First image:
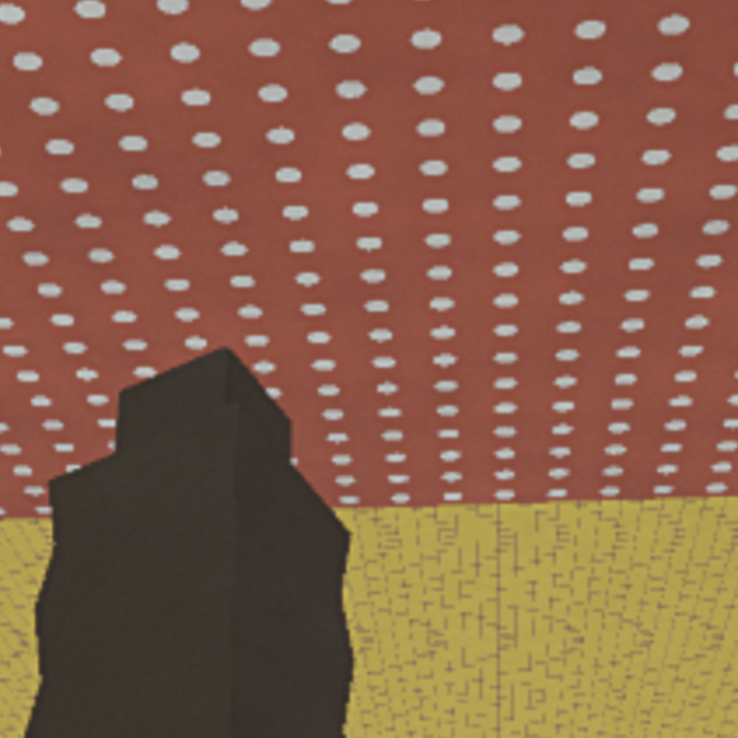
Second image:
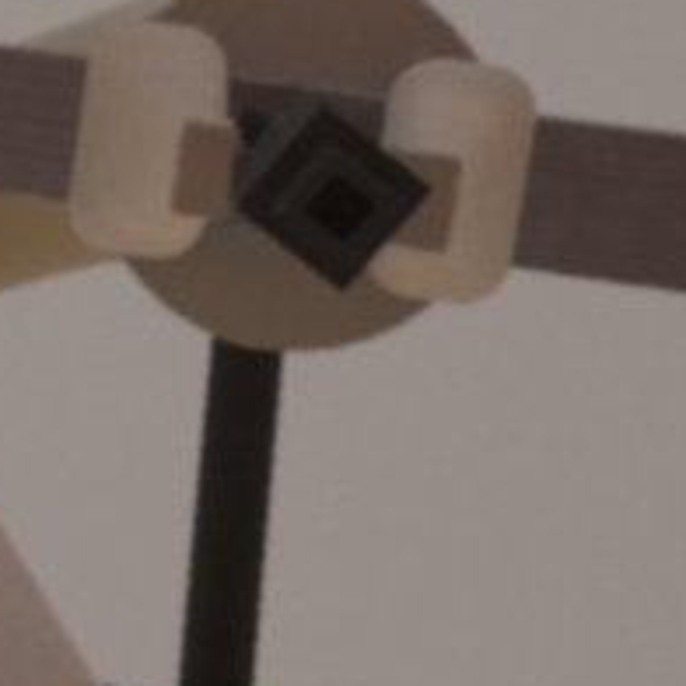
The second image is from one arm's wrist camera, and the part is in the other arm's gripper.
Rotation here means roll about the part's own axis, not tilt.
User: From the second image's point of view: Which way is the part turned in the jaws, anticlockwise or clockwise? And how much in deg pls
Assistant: clockwise, 30.6 deg
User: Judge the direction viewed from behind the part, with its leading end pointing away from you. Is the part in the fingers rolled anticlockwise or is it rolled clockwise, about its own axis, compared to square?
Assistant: anticlockwise
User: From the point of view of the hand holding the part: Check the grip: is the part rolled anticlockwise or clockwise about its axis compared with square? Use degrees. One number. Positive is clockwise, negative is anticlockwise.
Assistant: -30.6
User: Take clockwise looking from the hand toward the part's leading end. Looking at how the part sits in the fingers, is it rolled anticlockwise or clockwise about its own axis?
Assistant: anticlockwise
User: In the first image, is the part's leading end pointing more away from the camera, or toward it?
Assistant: away
